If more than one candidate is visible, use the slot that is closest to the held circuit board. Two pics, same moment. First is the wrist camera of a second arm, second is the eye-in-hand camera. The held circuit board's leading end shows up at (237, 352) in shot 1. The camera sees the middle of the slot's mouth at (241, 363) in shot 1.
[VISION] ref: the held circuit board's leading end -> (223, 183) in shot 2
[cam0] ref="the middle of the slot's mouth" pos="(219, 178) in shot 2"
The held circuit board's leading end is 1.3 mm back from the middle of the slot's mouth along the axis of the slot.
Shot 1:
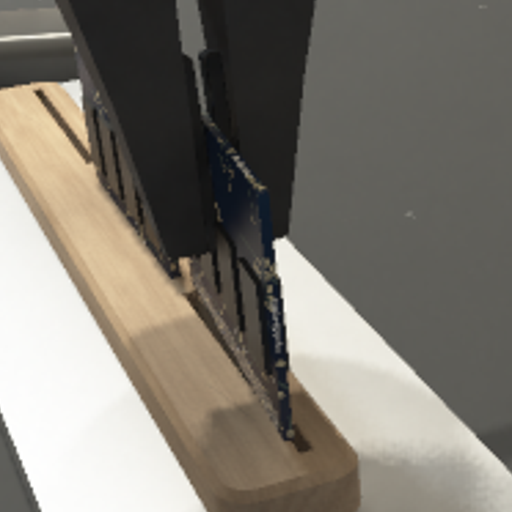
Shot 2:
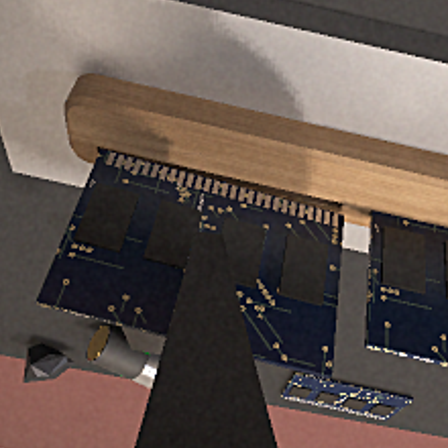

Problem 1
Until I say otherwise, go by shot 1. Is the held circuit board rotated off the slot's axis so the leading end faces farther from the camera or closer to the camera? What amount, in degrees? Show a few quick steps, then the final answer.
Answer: If it were straight, the held circuit board would be seen about 61° from end-on
It's seen about 61° from end-on
Its back end leans 61 - 61 = 0°
Answer: 0°

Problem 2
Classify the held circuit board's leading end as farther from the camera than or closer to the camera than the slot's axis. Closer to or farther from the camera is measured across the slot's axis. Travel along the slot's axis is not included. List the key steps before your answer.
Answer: Shot 1: leading end at (237, 352), slot at (241, 363)
Shot 2: leading end at (223, 183), slot at (219, 178)
Let g be the gap along the axis, d the offset away from shot 1's camera, and s the offset to the right in shot 1
s ≈ -0.4 mm
In shot 1 it looks 1.7 mm out along the axis: 0.87 g + 0.49 d = 1.7
In shot 2 it looks 1.3 mm across the axis (right is positive): 0.97 d - 0.23 s = 1.3
Solving: g = 1.3 mm, d = 1.2 mm
Answer: farther

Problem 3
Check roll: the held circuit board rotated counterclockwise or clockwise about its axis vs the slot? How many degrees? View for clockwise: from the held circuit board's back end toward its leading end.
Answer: clockwise, 4°

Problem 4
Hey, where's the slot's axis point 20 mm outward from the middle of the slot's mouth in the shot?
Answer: (227, 249)

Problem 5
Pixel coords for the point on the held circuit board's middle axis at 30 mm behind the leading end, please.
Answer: (215, 176)

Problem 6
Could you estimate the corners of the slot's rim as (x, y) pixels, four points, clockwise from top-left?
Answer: (183, 294), (194, 292), (311, 447), (298, 450)

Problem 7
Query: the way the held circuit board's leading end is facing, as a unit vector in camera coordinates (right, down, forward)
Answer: [0.07, 0.84, 0.54]

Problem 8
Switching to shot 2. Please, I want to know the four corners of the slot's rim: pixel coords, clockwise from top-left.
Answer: (98, 147), (340, 203), (338, 208), (98, 153)

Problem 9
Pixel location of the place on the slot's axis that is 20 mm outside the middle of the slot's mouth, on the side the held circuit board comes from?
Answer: (200, 251)

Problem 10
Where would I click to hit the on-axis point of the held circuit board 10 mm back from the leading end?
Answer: (215, 219)

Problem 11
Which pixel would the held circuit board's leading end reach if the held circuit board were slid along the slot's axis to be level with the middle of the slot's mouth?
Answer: (224, 179)

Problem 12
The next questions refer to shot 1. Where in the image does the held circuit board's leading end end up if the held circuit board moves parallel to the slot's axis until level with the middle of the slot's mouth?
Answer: (238, 359)
